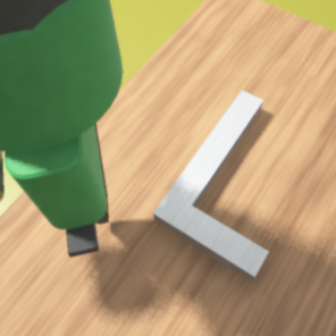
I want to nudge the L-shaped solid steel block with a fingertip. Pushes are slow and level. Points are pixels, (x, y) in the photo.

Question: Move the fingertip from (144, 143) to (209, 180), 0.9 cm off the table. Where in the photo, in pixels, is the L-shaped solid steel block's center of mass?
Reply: (214, 183)

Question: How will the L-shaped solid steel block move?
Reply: It slides along with almost no turn.
